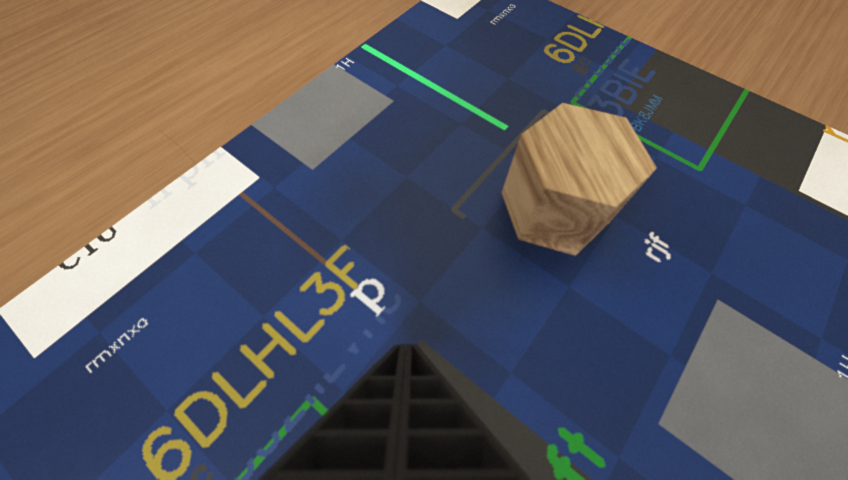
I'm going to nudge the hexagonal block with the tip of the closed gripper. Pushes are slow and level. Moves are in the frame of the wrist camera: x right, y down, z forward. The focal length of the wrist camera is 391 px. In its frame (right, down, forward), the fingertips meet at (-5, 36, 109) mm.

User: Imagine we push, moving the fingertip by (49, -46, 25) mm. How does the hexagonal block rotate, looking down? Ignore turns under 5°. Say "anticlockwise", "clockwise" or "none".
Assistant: none

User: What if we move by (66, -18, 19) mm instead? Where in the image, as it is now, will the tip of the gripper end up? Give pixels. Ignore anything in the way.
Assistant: (610, 294)

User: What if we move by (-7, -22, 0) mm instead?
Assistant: (380, 291)

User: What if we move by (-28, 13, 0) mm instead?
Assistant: (306, 418)
